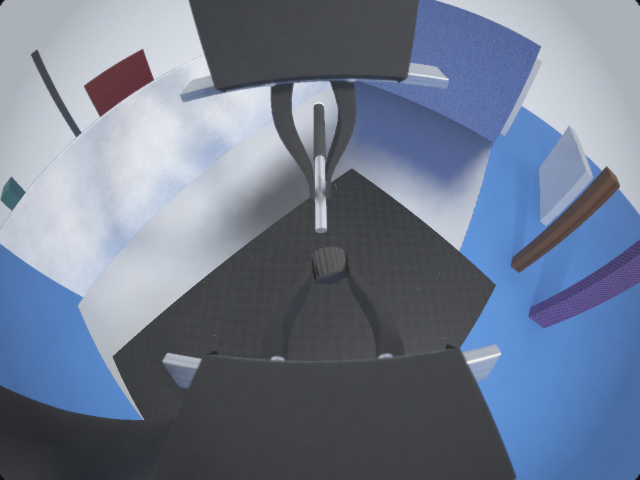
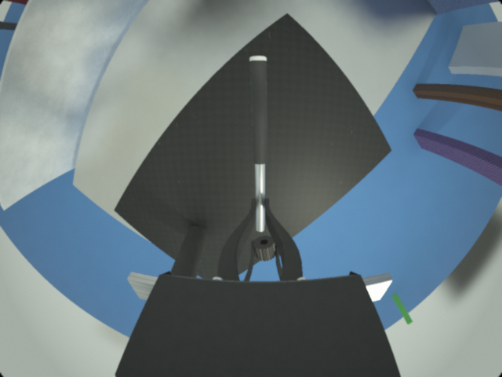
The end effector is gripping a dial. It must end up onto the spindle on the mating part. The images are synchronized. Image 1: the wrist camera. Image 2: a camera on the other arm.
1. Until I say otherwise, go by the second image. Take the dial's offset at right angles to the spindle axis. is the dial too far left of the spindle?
no

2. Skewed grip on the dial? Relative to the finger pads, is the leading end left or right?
left

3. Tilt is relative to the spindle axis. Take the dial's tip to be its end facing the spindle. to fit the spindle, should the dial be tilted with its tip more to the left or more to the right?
right

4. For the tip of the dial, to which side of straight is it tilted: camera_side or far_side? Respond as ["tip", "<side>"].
["tip", "far_side"]
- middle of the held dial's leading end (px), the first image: [327, 254]
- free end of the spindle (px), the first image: [321, 230]
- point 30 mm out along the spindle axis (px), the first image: [321, 271]
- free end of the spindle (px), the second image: [260, 228]
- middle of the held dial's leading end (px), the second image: [264, 242]
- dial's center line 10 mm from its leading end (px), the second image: [265, 249]
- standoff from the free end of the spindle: 18.0 mm
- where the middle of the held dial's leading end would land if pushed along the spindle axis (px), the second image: [264, 228]
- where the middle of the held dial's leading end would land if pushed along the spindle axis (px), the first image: [326, 230]

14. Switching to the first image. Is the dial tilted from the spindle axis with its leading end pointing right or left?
left
